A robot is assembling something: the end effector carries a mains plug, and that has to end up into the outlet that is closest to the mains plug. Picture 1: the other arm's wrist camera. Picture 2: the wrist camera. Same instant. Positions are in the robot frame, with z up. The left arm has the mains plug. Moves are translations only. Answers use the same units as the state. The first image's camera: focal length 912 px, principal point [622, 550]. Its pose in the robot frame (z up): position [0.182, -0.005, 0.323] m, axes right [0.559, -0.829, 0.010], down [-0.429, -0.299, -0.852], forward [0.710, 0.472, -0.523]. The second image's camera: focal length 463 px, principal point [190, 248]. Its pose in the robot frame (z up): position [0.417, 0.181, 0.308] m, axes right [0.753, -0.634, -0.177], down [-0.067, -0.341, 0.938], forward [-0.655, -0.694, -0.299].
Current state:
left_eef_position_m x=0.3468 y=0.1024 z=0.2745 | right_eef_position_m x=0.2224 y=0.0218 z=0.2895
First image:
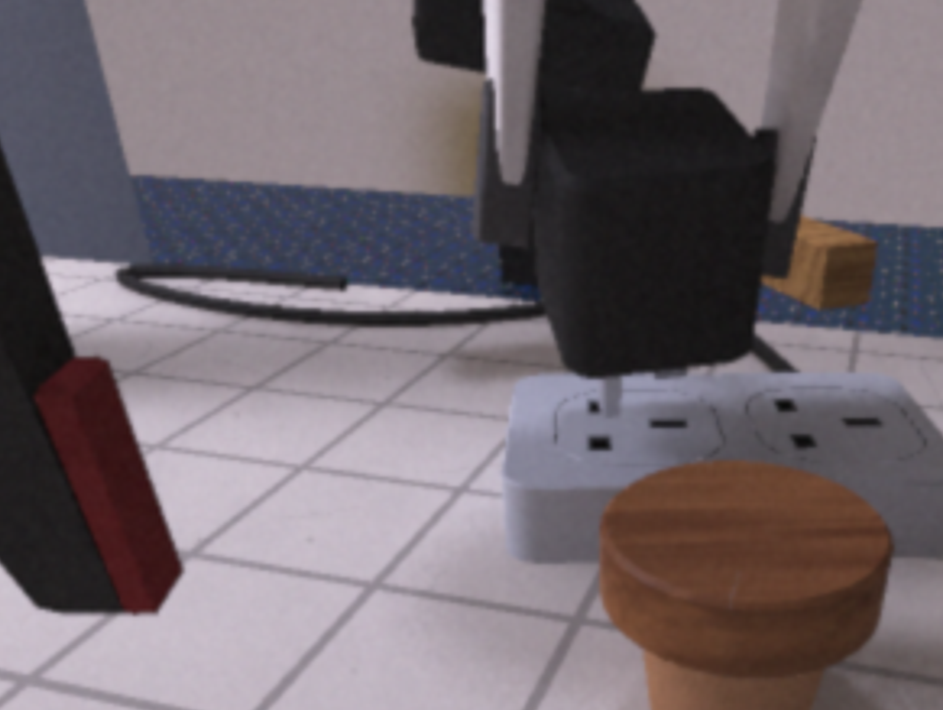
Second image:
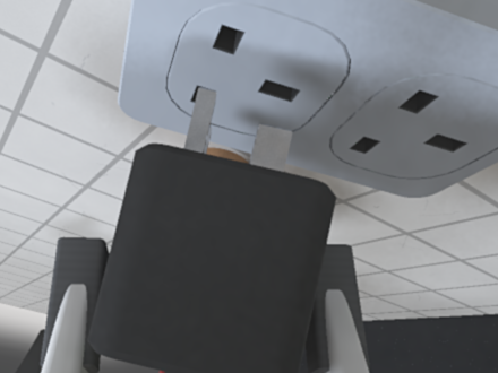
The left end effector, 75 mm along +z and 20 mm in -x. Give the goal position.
x=0.3268 y=0.1024 z=0.3495
